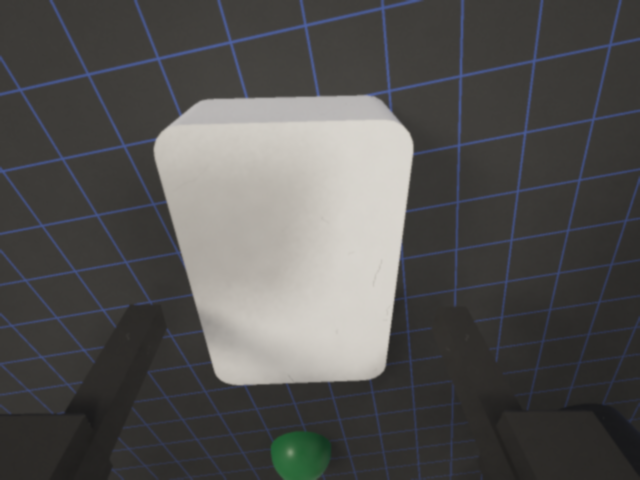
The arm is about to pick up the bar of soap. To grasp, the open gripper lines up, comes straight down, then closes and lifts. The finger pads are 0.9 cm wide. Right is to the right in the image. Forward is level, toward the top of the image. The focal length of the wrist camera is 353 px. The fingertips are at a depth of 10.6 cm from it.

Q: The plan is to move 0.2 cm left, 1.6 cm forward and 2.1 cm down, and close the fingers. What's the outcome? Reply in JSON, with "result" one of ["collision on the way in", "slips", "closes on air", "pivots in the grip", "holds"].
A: {"result": "holds"}

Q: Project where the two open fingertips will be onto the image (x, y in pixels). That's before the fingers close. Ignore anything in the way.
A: [170, 228] and [417, 233]
